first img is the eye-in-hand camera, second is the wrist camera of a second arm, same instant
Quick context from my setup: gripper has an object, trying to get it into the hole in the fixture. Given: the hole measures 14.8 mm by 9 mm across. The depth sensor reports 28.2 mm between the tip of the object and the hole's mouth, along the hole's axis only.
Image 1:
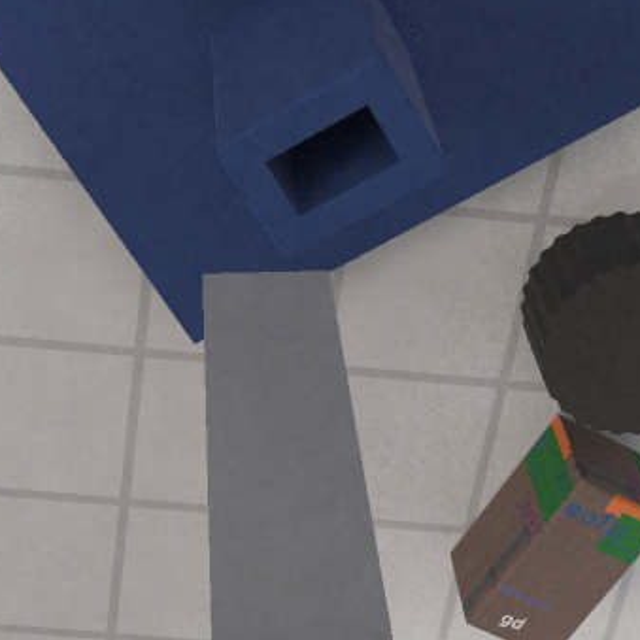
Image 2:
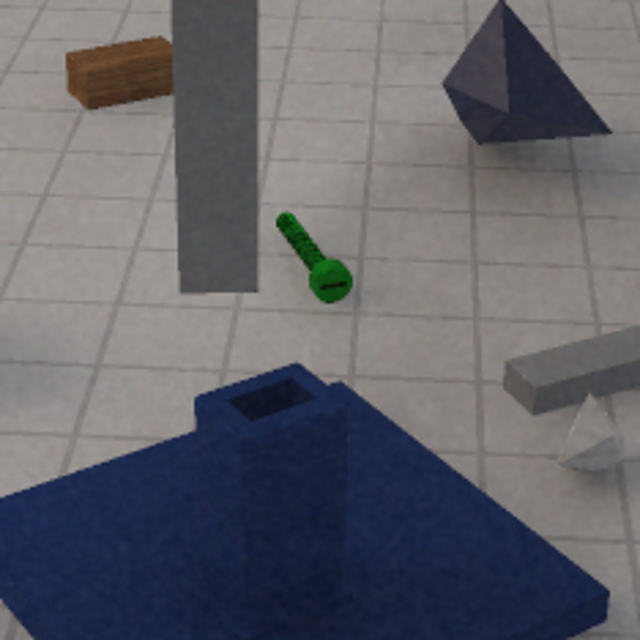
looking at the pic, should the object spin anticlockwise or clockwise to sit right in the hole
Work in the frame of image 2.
anticlockwise
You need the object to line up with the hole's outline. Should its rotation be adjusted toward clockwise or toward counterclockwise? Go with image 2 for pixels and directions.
It should be adjusted toward counterclockwise.
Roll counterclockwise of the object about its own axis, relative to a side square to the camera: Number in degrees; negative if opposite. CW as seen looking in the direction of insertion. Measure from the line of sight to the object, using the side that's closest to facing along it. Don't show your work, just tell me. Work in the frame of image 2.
1
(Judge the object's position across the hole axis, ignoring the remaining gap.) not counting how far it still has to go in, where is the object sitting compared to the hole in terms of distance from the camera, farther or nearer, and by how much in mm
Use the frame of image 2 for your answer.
nearer, 5.3 mm
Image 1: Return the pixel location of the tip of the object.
(265, 304)
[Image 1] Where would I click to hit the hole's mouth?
(332, 161)
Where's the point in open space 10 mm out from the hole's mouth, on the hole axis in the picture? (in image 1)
(339, 194)
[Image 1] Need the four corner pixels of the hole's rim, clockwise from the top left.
(264, 162), (367, 104), (400, 161), (299, 216)
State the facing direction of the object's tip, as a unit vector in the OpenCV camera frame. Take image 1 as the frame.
[0.00, -0.51, 0.86]
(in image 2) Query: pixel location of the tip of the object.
(218, 282)
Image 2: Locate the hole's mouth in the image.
(271, 399)
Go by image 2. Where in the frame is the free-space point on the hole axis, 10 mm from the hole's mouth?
(271, 354)
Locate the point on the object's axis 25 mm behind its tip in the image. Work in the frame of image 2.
(216, 154)
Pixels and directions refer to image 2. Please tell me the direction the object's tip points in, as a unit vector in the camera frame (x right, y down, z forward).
[-0.02, 0.87, 0.50]
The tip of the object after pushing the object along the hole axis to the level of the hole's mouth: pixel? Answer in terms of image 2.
(220, 414)
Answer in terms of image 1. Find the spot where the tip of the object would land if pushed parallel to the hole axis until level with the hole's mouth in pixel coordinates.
(255, 199)
